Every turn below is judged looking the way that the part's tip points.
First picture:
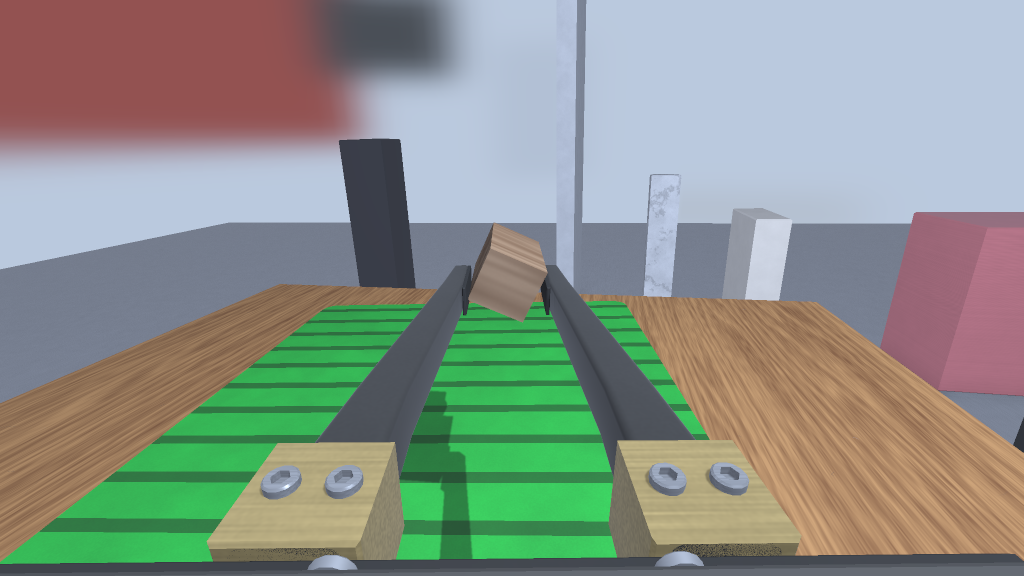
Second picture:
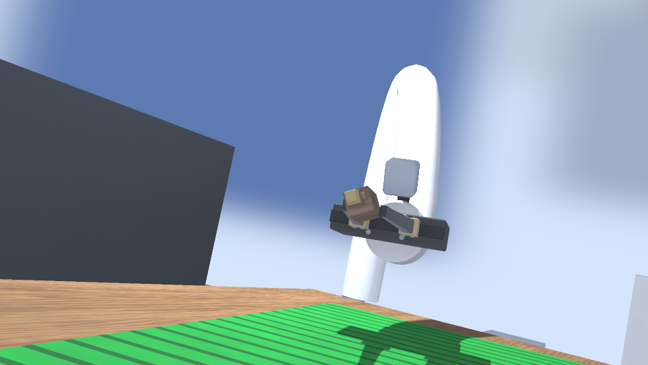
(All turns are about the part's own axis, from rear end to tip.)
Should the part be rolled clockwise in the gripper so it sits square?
No

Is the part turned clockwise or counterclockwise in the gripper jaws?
Clockwise
